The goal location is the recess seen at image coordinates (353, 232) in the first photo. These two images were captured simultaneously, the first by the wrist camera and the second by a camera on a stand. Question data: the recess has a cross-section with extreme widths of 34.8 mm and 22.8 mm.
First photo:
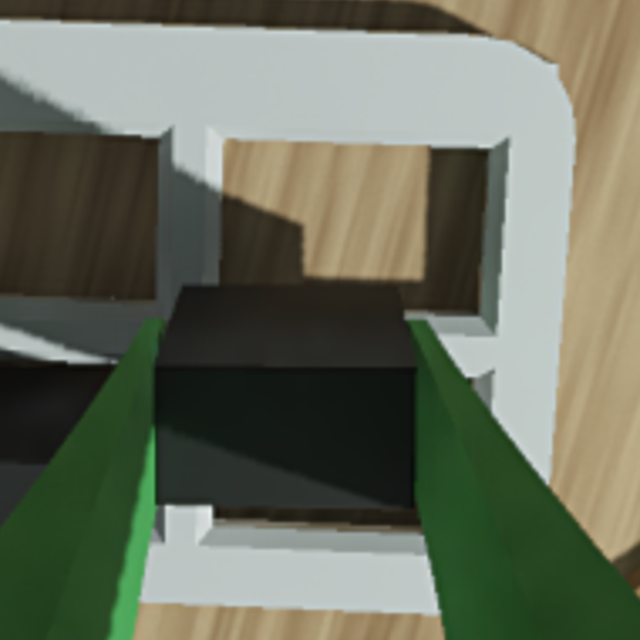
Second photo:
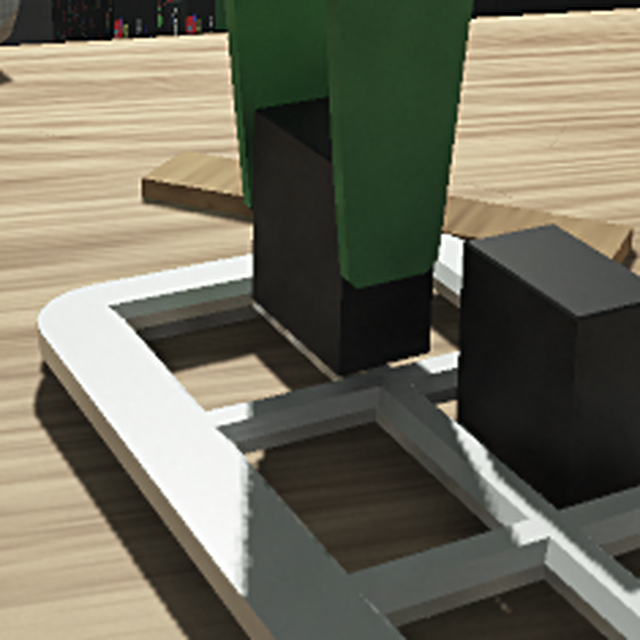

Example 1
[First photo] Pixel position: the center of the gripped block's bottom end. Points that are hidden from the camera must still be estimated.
(290,343)
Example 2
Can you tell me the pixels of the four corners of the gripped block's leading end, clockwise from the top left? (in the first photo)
(186,286), (394,288), (393,399), (187,396)
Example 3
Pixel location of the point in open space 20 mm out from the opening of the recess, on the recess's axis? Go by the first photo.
(363,272)
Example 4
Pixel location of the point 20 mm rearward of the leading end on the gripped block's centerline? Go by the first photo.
(286,396)
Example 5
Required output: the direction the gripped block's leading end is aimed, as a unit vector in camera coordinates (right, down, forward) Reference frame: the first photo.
[0.05, -0.17, 0.98]
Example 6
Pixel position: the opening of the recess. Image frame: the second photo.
(231,338)
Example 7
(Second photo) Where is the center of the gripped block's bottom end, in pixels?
(337,327)
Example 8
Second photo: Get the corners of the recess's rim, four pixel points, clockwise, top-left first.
(123,307), (251,281), (349,370), (208,403)
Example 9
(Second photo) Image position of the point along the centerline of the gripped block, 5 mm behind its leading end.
(338,298)
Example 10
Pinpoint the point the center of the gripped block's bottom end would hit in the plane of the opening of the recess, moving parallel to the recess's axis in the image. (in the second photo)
(337,339)
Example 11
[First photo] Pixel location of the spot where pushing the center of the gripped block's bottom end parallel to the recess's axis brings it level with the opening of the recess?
(289,338)
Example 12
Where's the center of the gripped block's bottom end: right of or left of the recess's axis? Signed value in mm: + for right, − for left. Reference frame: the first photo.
-10
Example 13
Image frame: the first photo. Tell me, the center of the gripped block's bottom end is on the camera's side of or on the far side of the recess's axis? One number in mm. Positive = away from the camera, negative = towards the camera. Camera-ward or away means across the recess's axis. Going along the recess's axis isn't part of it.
+13
